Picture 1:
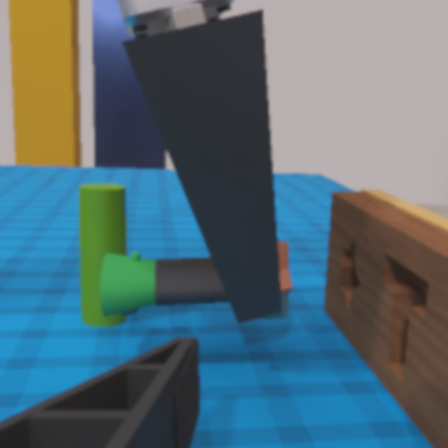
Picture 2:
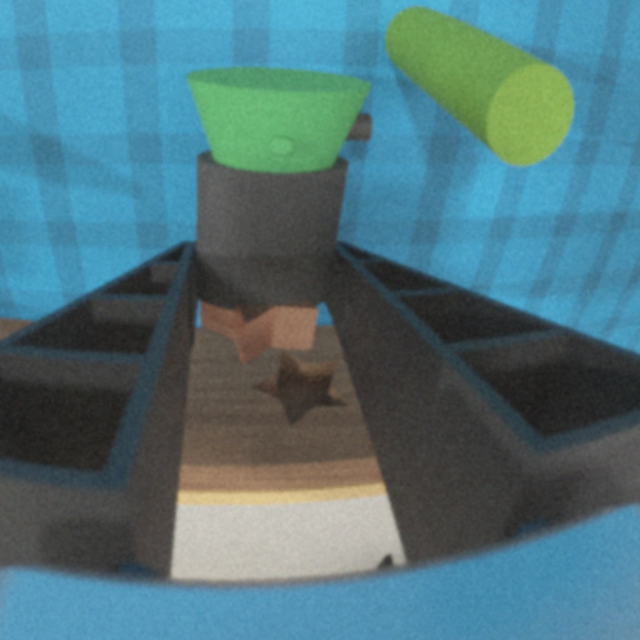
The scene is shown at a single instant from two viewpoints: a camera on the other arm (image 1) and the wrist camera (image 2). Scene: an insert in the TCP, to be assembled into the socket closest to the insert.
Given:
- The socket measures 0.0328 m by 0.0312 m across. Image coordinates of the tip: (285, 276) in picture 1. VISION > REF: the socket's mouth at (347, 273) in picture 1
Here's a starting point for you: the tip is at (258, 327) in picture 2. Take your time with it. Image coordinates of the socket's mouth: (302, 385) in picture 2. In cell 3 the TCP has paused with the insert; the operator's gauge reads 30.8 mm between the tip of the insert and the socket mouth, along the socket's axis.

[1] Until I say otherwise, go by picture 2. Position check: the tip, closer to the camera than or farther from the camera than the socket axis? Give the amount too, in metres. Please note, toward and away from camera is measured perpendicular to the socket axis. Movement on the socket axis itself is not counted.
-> Closer, 0.0058 m
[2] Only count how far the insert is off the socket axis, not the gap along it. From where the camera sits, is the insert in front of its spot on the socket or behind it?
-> in front
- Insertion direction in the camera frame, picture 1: [0.98, 0.00, 0.19]
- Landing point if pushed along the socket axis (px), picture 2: (254, 394)
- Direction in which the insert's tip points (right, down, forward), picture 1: [0.99, -0.04, 0.14]
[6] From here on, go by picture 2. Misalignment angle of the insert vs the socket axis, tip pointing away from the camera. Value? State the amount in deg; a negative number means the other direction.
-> -3
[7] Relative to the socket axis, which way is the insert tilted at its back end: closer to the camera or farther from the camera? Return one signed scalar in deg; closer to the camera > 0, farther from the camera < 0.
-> -3
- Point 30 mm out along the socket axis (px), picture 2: (312, 320)
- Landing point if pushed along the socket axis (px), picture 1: (359, 276)
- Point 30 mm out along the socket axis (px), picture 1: (279, 273)
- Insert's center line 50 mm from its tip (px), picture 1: (158, 281)
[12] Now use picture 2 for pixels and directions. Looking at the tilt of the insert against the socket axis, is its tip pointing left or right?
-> Left
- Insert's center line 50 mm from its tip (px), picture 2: (274, 161)
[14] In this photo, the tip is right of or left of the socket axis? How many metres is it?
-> Left, 0.0150 m
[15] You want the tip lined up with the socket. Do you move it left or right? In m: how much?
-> Right, 0.0150 m
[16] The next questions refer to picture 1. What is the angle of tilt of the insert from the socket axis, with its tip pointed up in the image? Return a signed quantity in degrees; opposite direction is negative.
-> 2
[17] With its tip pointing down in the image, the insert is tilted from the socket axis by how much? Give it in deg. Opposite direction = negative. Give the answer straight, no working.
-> -2
